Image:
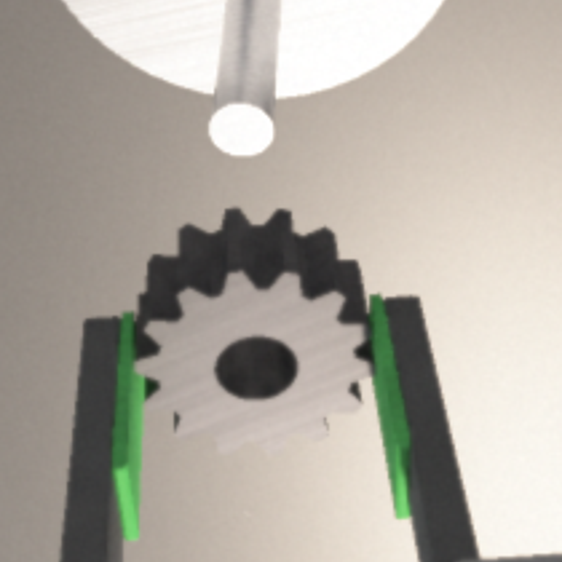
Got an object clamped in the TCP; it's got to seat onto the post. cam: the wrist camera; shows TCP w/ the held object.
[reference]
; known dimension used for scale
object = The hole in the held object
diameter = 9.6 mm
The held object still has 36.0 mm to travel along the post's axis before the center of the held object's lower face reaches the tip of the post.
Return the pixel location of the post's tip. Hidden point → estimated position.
[241, 130]
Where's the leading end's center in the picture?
[252, 301]
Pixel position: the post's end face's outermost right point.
[273, 133]
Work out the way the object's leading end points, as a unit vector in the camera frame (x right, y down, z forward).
[-0.07, -0.60, 0.80]
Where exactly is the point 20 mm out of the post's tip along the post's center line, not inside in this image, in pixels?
[232, 223]
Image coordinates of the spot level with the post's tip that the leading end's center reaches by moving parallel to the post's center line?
[266, 122]
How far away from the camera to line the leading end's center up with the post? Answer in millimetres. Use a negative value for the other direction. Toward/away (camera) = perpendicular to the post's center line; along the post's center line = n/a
2
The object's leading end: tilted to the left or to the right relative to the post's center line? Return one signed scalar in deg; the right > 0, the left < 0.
-5
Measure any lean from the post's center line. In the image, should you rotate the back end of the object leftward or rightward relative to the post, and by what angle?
Leftward, 5°
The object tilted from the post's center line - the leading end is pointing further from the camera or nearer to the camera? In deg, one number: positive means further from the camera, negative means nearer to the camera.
8
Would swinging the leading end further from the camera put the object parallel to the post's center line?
no
